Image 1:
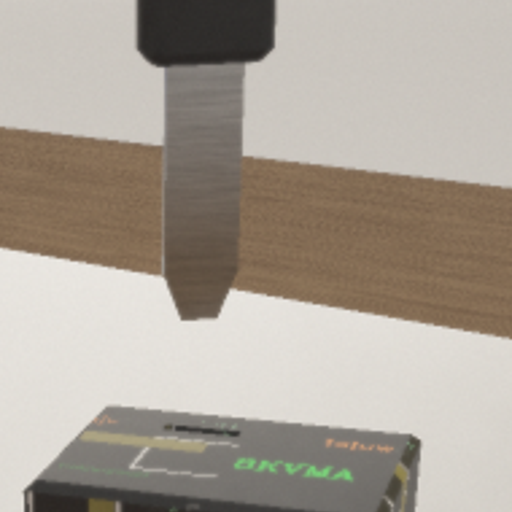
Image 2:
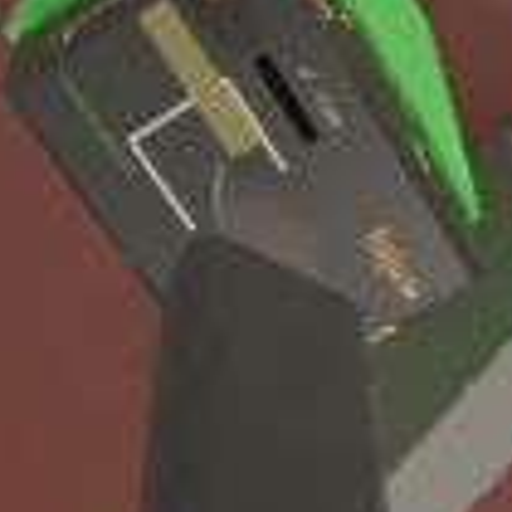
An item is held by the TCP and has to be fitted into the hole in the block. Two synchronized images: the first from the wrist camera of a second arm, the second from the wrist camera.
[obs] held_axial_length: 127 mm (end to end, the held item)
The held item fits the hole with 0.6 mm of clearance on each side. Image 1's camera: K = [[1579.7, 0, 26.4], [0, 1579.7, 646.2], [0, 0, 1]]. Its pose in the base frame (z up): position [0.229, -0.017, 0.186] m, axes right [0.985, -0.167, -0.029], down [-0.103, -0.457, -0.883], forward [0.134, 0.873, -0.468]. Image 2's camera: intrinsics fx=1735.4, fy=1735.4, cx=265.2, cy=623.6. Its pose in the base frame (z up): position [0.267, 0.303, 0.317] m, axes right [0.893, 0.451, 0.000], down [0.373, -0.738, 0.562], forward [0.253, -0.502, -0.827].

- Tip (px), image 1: (199, 319)
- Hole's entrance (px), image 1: (201, 430)
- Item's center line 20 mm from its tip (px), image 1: (201, 199)
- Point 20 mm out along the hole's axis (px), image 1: (204, 319)
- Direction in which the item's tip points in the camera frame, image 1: [0.03, 0.88, 0.47]
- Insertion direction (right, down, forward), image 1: [0.03, 0.88, 0.47]
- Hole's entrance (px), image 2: (286, 99)
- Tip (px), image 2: (265, 166)
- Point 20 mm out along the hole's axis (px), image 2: (288, 150)
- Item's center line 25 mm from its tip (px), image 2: (265, 243)
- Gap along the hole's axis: 21.0 mm
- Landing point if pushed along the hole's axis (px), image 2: (265, 112)
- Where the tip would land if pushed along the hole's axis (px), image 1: (196, 436)
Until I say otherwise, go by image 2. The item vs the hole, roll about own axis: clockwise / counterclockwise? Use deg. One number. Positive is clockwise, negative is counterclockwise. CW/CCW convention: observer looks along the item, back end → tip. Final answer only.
-28
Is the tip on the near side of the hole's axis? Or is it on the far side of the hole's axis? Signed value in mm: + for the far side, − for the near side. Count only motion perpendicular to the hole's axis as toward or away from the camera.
1.7
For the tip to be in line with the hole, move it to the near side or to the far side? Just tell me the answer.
Near side
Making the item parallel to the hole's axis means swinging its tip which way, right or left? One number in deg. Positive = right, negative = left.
0
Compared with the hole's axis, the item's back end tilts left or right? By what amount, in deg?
0°
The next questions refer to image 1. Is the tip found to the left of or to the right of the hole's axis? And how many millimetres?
0.9 mm left
